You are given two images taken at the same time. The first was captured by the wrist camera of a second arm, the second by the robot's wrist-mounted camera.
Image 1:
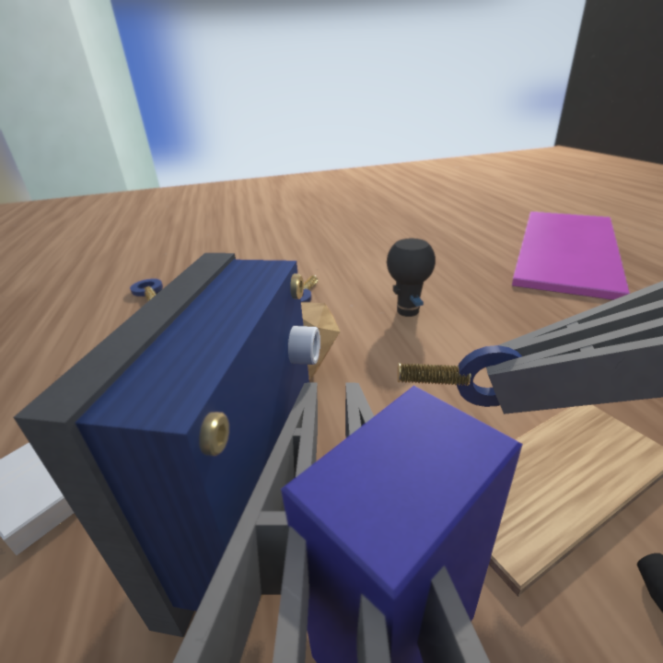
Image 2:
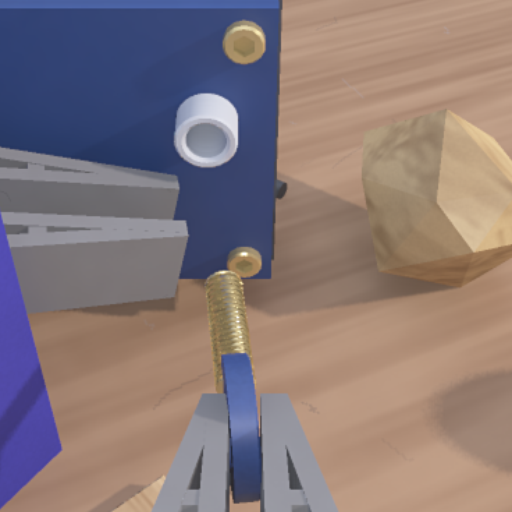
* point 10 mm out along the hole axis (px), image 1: (351, 348)
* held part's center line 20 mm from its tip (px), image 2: (235, 386)
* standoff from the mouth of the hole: 23.2 mm
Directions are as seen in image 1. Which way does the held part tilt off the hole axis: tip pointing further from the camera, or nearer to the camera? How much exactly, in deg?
7° nearer
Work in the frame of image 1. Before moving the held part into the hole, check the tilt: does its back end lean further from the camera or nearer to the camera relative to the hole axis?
further
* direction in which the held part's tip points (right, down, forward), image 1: [-1.00, -0.04, 0.06]
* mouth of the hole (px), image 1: (316, 346)
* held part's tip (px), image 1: (398, 372)
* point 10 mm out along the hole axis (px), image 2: (203, 180)
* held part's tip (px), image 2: (223, 282)
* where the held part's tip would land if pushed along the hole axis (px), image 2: (225, 190)
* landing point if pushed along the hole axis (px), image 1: (320, 367)
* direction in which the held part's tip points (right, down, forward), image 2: [-0.10, -0.74, 0.67]
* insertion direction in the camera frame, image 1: [-0.98, -0.05, 0.18]
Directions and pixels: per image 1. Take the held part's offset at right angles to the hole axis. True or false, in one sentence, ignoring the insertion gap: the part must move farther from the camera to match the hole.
False, it must not move farther from the camera.
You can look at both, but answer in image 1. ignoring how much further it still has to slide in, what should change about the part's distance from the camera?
make it closer
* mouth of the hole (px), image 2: (205, 143)
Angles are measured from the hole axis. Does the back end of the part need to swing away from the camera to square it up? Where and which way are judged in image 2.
No
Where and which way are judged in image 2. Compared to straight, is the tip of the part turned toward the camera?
Yes
